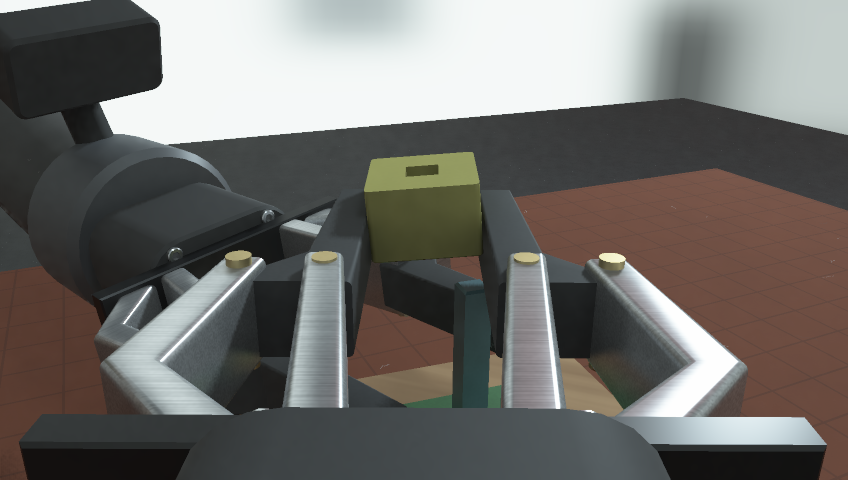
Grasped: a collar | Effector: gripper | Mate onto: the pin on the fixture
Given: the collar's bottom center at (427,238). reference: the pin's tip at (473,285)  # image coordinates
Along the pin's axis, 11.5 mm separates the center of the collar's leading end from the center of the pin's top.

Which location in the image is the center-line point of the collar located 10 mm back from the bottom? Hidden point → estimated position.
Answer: (424,198)
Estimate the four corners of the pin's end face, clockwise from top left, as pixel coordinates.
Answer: (458,282), (479,279), (489,288), (466,291)
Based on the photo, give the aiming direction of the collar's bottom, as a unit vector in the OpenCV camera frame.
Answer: [0.08, 0.92, 0.38]
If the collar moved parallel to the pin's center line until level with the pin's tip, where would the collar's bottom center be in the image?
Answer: (427,283)
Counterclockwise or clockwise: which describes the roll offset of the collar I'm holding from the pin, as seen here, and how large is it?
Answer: Clockwise, 19.3°.
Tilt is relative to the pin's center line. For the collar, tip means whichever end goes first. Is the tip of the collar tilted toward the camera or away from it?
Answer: away
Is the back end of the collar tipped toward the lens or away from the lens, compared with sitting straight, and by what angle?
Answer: Toward the lens, 1.8°
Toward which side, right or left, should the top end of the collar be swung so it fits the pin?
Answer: right
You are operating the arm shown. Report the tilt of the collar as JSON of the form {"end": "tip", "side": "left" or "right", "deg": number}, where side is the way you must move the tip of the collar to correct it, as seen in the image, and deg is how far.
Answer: {"end": "tip", "side": "left", "deg": 4.8}
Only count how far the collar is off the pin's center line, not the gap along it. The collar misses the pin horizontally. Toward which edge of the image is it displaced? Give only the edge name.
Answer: left
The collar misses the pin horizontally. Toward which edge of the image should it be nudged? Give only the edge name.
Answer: right
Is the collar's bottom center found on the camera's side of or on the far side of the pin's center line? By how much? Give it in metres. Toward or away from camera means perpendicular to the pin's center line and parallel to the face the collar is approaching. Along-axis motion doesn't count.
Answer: far side, 0.0006 m
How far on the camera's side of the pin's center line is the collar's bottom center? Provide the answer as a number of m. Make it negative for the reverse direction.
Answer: -0.0006
